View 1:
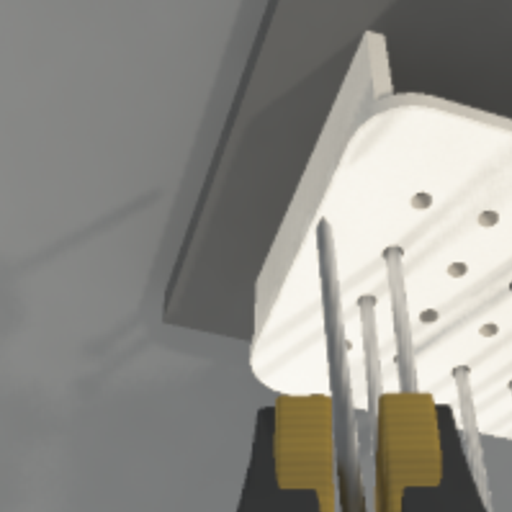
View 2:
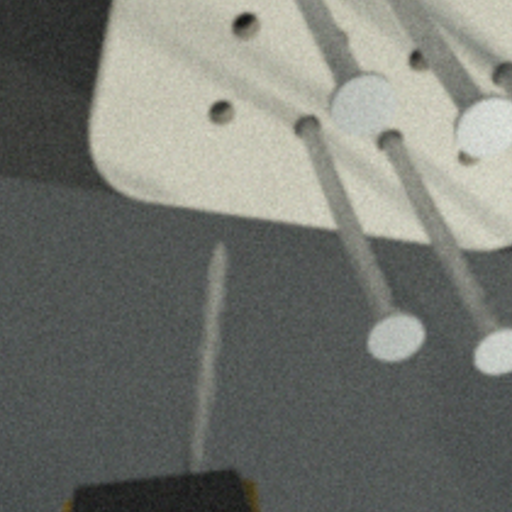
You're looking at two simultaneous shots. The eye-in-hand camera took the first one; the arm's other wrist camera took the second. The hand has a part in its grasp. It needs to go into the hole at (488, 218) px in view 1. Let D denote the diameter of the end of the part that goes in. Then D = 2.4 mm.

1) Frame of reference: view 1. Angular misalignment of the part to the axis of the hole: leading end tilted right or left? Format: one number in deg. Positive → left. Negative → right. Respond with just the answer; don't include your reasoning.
3
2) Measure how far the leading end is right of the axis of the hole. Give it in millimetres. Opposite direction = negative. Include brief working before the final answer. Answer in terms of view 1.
Leading end at (322, 217), hole at (488, 218)
Gap along the axis ≈ 5.8 mm
Pushed straight in, it lands at (321, 191)
Its miss has a component of 161.3 px left
Scale that way ≈ 6.73 px/mm
Offset = 161.3 / 6.73 = 24.0 mm
So: -24.0
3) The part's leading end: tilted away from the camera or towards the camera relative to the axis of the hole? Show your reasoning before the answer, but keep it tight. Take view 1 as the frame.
If it were straight, the part would be seen about 40° from end-on
It's seen about 29° from end-on
Its rear end leans 40 - 29 = 11° towards the camera, so its leading end points away from the camera
So: Away
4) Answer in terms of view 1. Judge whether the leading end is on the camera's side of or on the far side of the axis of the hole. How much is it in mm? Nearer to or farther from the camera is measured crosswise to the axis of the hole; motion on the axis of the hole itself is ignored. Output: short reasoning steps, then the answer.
View 1: leading end at (322, 217), hole at (488, 218)
View 2: leading end at (220, 242), hole at (246, 26)
Let g be the gap along the axis, d the offset away from view 1's camera, and s the offset to the right in view 1
s ≈ -24.0 mm
In view 1 it looks -5.7 mm out along the axis: 0.67 g + 0.74 d + 0.08 s = -5.7
In view 2 it looks -12.7 mm across the axis (right is positive): 0.99 d + 0.11 s = -12.7
Solving: g = 5.6 mm, d = -10.2 mm
So: Camera's side, 10.2 mm
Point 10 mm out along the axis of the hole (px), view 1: (498, 263)
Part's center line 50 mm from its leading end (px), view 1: (347, 455)
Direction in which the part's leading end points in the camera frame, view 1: [-0.07, -0.55, 0.83]
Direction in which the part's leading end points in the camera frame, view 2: [0.11, -0.64, 0.76]
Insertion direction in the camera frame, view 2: [-0.09, -0.63, 0.77]
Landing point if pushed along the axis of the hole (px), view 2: (214, 218)
